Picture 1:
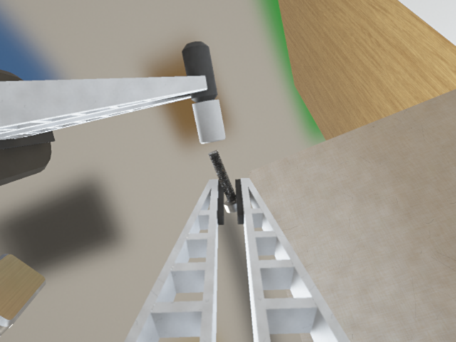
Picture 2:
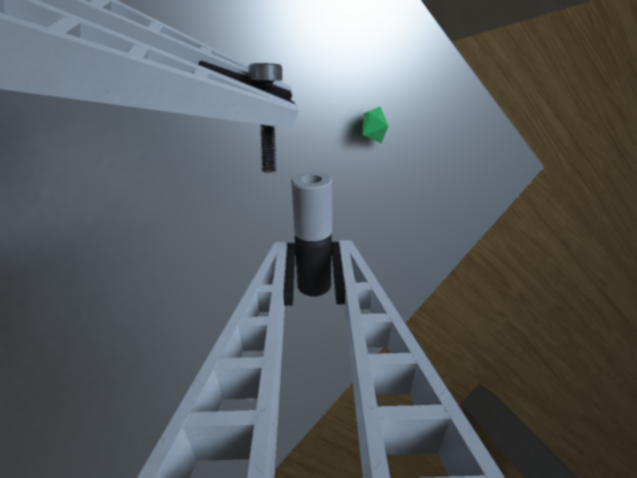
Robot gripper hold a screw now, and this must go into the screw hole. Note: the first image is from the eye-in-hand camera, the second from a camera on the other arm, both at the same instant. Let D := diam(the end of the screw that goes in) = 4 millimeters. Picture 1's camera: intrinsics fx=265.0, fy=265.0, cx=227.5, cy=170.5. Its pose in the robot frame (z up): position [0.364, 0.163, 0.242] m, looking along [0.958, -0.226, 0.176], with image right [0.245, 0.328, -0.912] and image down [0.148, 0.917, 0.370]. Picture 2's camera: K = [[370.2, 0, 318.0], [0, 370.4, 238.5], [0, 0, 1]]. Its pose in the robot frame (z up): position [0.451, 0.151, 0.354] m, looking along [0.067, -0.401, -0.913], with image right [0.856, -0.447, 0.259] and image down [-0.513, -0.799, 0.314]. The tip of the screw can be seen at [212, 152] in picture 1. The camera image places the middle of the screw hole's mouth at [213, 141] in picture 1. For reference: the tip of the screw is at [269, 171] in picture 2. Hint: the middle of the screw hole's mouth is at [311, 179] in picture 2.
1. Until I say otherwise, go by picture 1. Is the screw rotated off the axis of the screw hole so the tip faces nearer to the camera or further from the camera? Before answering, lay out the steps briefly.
Tip at [212, 152]
20 mm back along its center line: [232, 199]
If it were straight, that would be at [222, 202]
The difference has a component of 0.7 px further from the camera
At about 0.81 px/mm, that's 0.7 / 0.81 = 0.9 mm
Its tail end leans asin(0.9 / 20) = 3° that way, so its tip points nearer to the camera
Answer: nearer
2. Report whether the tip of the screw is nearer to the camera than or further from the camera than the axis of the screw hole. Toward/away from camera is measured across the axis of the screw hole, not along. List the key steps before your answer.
Picture 1: tip at [212, 152], screw hole at [213, 141]
Picture 2: tip at [269, 171], screw hole at [311, 179]
Let g be the gap along the axis, d the offset away from picture 1's camera, and s the offset to the right in picture 1
s ≈ -0.9 mm
In picture 1 it looks 4.0 mm out along the axis: 1.0 g - 0.09 d = 4.0
In picture 2 it looks -10.5 mm across the axis (right is positive): 1.0 d - 0.07 s = -10.5
Solving: g = 3.0 mm, d = -10.6 mm
Answer: nearer
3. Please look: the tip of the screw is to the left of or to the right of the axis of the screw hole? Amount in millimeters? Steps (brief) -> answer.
Tip at [212, 152], screw hole at [213, 141]
Gap along the axis ≈ 3.1 mm
Pushed straight in, it lands at [211, 143]
Its miss has a component of 2.4 px to the left
Scale that way ≈ 2.59 px/mm
Offset = 2.4 / 2.59 = 0.9 mm
Answer: left, 0.9 mm
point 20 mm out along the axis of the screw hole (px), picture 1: [222, 187]
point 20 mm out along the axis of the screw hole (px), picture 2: [309, 97]
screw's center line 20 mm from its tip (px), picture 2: [266, 84]
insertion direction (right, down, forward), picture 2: [0.01, 0.84, 0.54]
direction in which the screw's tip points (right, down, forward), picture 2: [-0.01, 0.93, 0.36]
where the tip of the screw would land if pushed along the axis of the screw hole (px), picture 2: [270, 182]
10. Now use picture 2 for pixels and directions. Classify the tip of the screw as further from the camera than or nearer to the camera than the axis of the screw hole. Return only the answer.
nearer
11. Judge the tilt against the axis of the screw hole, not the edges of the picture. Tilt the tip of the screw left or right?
Right
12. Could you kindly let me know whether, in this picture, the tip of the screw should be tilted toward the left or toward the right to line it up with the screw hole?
The tip should be tilted toward the right.
